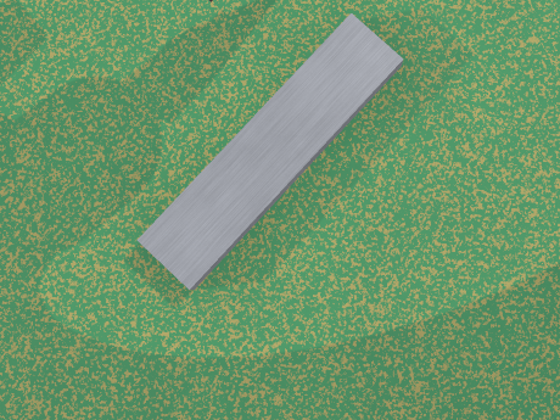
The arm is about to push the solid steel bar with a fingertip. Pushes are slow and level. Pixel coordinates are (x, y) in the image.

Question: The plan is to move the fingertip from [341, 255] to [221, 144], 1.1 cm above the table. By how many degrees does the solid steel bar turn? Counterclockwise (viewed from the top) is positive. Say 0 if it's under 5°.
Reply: -28
